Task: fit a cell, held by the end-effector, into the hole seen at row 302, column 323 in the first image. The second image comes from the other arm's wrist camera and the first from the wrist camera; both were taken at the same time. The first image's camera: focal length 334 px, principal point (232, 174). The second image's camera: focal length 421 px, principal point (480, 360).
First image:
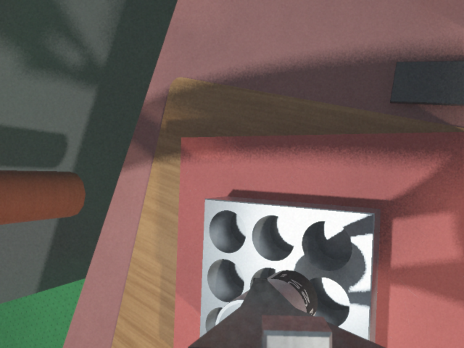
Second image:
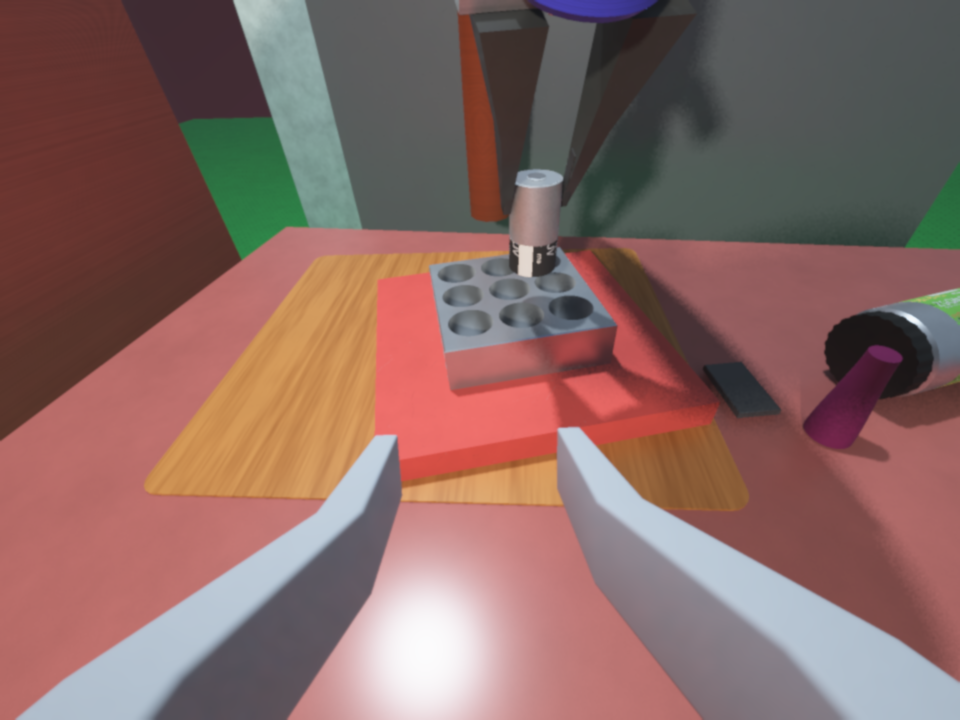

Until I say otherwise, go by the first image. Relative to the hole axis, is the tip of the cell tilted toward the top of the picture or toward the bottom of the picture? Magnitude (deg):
1° down
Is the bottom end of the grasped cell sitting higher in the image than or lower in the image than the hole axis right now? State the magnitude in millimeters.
11.4 mm higher
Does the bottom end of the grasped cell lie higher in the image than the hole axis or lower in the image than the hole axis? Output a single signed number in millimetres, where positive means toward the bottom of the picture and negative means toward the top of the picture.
-11.4
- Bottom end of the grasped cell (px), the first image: (290, 297)
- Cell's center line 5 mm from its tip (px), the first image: (287, 299)
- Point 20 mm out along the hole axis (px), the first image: (315, 313)
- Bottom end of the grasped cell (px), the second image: (532, 265)
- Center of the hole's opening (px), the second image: (521, 314)
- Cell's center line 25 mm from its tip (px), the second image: (533, 232)
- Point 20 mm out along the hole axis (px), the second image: (521, 291)
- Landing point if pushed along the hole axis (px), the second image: (531, 303)
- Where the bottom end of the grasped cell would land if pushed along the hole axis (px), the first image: (306, 282)
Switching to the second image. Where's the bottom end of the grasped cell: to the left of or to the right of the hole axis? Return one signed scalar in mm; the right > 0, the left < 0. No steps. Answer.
+7.2
